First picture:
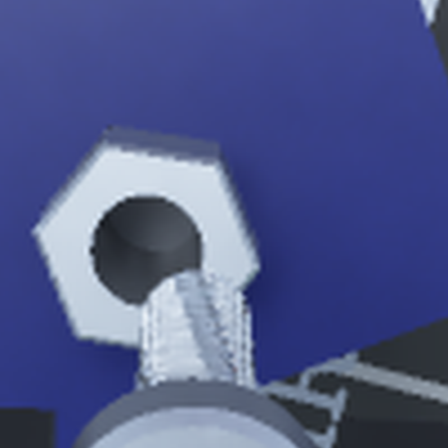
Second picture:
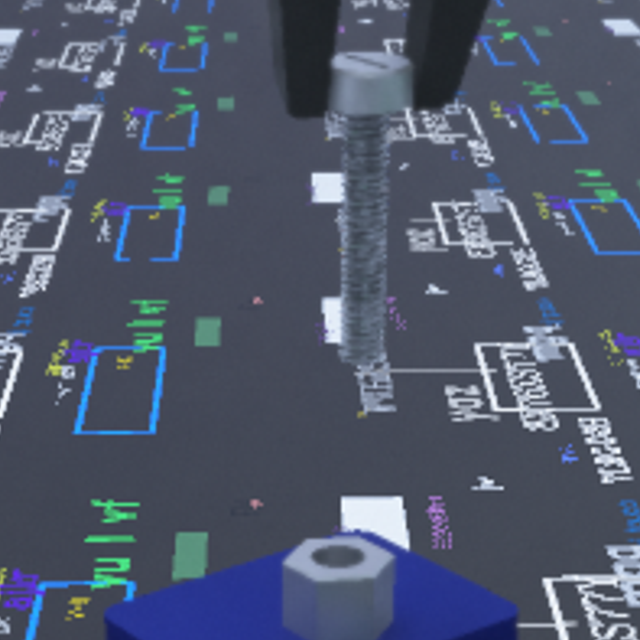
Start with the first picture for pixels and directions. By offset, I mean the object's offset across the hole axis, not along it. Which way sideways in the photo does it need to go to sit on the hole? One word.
left
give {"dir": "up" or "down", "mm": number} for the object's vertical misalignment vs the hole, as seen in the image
{"dir": "up", "mm": 0.6}
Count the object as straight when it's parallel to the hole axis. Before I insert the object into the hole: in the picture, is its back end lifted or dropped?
Dropped
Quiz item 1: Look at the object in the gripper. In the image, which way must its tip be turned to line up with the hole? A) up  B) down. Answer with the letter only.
B
